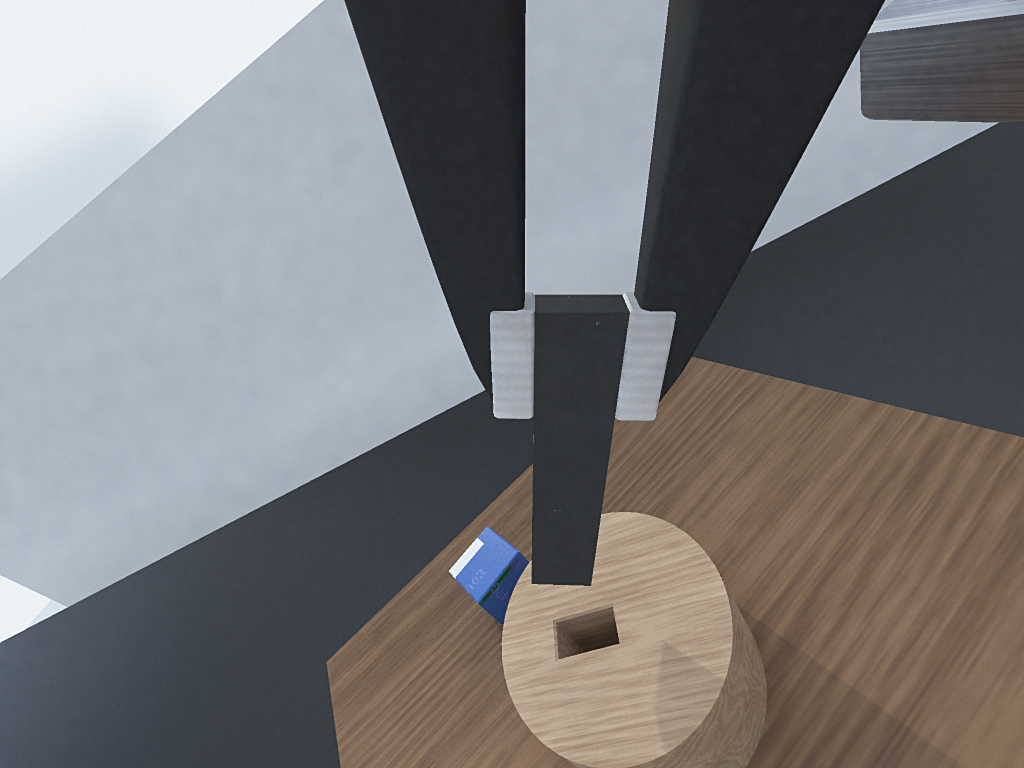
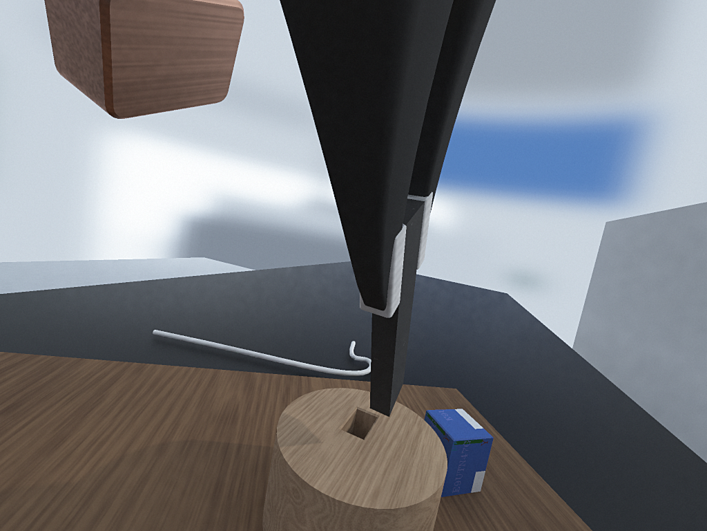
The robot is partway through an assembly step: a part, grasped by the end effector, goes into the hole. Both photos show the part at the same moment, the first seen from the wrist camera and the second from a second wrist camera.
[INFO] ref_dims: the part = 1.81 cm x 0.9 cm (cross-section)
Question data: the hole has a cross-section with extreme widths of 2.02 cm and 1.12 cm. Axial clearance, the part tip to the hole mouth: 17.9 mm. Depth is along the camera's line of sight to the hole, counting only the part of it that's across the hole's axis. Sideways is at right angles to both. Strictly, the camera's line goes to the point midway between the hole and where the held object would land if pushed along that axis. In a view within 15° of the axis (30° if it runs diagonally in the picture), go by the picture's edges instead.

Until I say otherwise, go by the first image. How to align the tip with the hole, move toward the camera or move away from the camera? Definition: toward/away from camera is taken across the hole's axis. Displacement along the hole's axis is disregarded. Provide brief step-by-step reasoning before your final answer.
The first image: tip at [560, 571], hole at [585, 631]
The second image: tip at [387, 395], hole at [360, 421]
Let g be the gap along the axis, d the offset away from the first image's camera, and s the offset to the right in the first image
s ≈ 6.9 mm
In the first image it looks 16.0 mm out along the axis: 0.55 g + 0.84 d - 0.03 s = 16.0
In the second image it looks 13.0 mm out along the axis: 0.84 g + 0.18 d - 0.5 s = 13.0
Solving: g = 18.0 mm, d = 7.5 mm
Answer: toward
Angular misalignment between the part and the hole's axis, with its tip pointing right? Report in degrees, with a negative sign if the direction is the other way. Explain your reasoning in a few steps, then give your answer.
Tip at [560, 571]
50 mm back along its center line: [569, 451]
If it were straight, that would be at [472, 472]
The difference has a component of 81.5 px right
At about 3.94 px/mm, that's 81.5 / 3.94 = 20.7 mm
Its back end leans asin(20.7 / 50) = 24° that way, so its tip points left
Answer: -24
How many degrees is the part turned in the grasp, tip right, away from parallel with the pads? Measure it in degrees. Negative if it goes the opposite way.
0
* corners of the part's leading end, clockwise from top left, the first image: [531, 557], [588, 559], [591, 585], [531, 584]
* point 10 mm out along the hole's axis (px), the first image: [571, 617]
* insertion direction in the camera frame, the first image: [0.50, 0.71, 0.48]
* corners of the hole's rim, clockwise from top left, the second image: [357, 407], [377, 415], [363, 438], [340, 428]
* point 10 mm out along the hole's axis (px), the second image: [364, 402]
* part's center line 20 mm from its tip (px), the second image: [389, 366]
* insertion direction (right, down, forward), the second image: [-0.18, 0.98, 0.11]
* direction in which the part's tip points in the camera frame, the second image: [0.02, 0.83, 0.55]
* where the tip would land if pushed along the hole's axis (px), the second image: [379, 432]
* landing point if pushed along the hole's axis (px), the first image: [584, 599]
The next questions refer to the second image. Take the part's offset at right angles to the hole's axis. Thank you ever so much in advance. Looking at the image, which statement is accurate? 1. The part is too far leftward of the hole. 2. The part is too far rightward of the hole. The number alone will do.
2
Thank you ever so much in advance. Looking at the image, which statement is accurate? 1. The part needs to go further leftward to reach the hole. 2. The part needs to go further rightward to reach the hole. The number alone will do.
1
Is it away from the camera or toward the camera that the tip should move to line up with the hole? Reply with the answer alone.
away
